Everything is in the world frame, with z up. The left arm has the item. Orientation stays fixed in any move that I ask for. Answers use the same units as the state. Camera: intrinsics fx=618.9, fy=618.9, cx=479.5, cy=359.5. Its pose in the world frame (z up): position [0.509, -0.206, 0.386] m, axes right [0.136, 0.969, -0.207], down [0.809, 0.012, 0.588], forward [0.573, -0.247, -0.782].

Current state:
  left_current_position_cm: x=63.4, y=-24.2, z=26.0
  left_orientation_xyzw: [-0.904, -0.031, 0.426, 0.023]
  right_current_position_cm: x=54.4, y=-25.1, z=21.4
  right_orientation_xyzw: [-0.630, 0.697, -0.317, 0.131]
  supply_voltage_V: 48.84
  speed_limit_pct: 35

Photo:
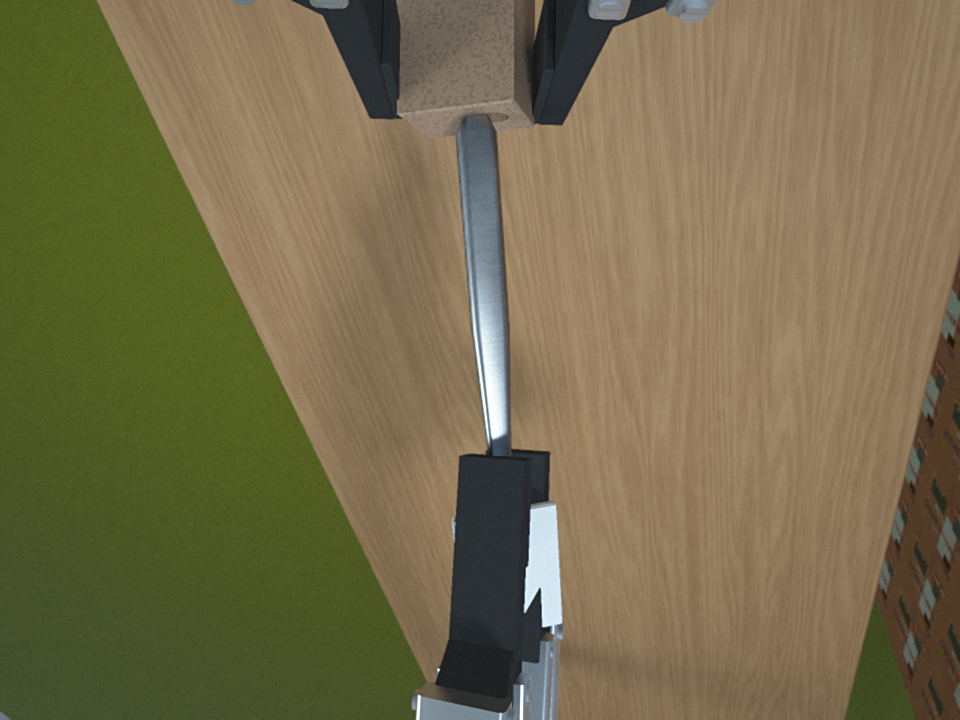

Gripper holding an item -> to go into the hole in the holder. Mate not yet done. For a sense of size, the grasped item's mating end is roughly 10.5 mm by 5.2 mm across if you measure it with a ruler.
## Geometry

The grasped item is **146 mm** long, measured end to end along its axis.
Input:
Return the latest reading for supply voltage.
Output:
48.84 V
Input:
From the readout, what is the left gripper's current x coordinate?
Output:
63.4
